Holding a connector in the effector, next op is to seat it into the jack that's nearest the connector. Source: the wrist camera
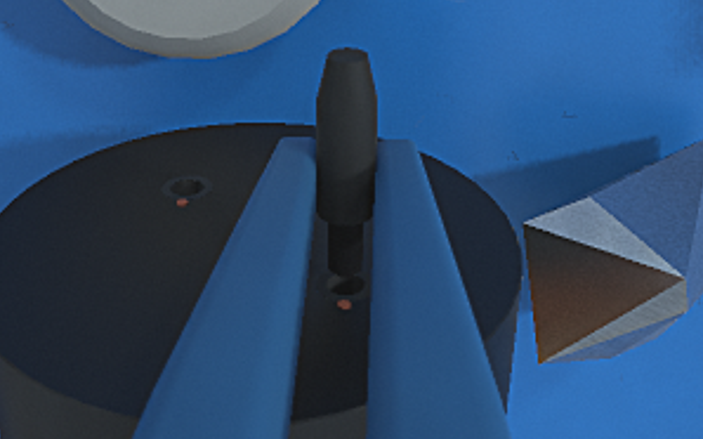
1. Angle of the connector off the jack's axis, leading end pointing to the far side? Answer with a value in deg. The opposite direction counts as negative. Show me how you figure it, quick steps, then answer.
Leading end at [345, 270]
30 mm back along its center line: [347, 97]
If it were straight, that would be at [346, 97]
The difference has a component of 0.2 px to the far side
At about 2.84 px/mm, that's 0.2 / 2.84 = 0.1 mm
Its tail end leans asin(0.1 / 30) = 0° that way
Answer: 0
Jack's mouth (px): [345, 284]
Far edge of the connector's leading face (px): [345, 264]
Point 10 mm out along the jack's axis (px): [345, 231]
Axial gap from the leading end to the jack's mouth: 2.5 mm
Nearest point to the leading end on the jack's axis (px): [345, 271]
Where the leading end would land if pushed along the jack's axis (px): [345, 283]
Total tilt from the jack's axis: 0°
